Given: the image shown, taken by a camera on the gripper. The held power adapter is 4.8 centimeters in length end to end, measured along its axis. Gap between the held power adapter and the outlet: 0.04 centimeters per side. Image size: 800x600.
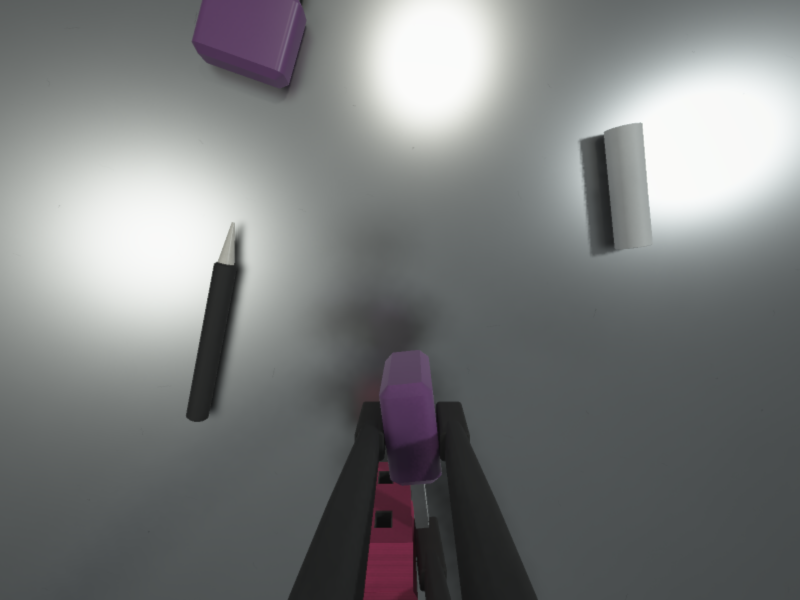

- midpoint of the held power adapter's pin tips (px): (421, 499)
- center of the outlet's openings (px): (384, 496)
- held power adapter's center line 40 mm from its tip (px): (408, 388)
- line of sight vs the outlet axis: 54°
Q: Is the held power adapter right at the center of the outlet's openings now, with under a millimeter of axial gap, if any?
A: yes
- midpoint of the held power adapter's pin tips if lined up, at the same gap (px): (384, 495)
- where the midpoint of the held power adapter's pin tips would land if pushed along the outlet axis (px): (421, 501)
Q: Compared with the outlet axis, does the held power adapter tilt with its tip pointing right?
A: yes
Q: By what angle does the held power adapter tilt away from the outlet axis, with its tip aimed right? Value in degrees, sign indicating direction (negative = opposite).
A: 6
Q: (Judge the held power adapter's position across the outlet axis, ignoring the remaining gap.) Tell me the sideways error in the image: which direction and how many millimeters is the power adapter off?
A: Right, 13 mm
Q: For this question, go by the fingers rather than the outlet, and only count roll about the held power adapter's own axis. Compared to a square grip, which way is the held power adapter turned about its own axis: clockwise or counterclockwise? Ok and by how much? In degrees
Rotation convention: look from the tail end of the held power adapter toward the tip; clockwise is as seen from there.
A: 0°
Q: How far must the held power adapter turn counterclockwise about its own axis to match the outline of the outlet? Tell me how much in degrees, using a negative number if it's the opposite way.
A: 1
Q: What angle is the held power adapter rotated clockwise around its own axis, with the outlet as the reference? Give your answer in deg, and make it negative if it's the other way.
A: 1
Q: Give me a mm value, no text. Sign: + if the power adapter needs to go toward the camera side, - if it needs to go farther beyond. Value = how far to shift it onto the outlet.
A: -2
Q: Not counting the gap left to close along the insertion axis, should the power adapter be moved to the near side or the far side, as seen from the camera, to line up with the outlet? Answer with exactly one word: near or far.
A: far
